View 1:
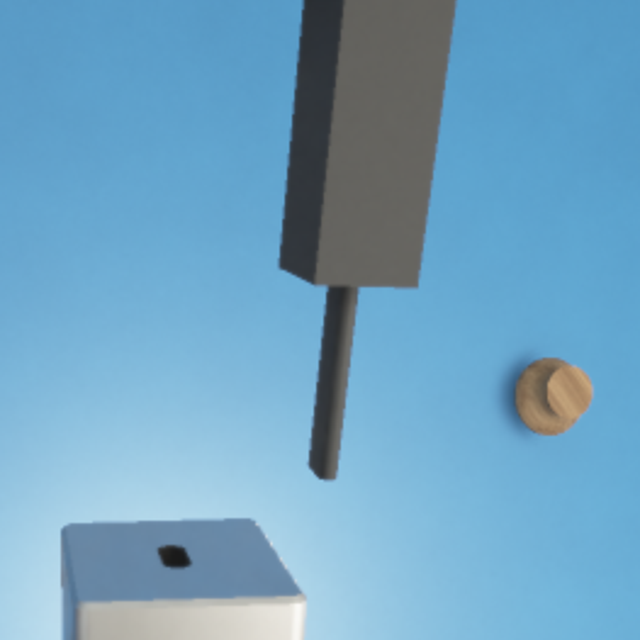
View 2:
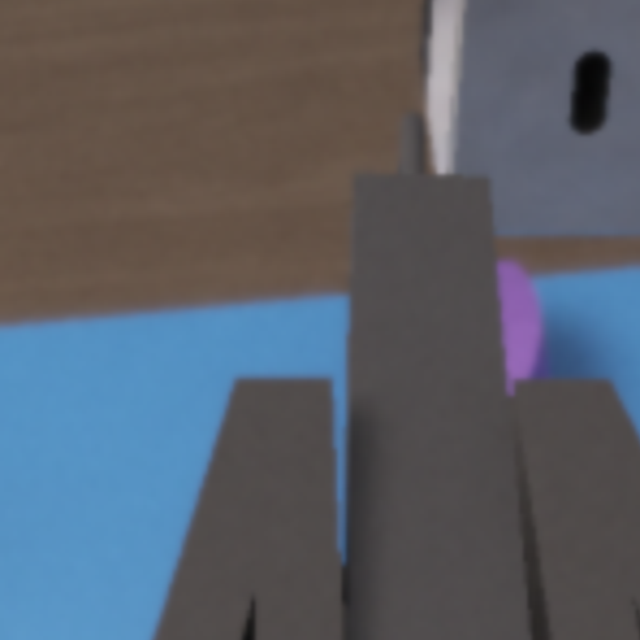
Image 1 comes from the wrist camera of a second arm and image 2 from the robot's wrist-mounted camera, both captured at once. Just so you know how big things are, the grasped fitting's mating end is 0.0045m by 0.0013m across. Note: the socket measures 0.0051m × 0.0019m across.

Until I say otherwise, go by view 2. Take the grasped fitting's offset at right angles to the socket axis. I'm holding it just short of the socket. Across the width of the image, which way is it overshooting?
To the left.
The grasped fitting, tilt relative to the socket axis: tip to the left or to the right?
right
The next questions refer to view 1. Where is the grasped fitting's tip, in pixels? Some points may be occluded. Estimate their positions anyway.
(321, 472)
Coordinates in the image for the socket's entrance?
(174, 556)
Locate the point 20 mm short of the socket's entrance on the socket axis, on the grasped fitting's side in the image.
(180, 272)
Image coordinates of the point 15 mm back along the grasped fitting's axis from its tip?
(346, 254)
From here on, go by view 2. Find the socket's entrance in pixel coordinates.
(590, 93)
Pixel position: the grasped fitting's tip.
(411, 146)
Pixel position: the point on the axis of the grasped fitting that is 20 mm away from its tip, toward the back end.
(417, 344)
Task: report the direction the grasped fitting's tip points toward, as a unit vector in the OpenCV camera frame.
[0.06, -0.55, 0.83]
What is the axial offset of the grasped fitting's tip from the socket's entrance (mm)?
5.9
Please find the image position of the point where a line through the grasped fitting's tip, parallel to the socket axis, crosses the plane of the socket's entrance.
(405, 97)
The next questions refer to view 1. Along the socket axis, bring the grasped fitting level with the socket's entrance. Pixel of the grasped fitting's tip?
(316, 551)
